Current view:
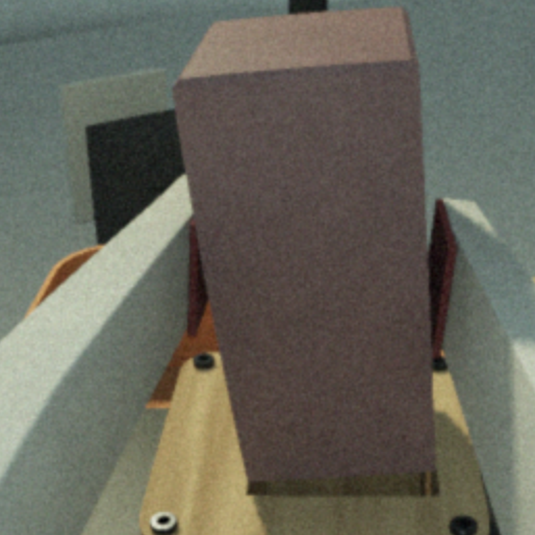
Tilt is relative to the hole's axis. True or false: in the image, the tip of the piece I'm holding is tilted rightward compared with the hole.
True
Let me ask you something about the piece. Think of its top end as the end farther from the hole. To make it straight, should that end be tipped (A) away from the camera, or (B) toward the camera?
A
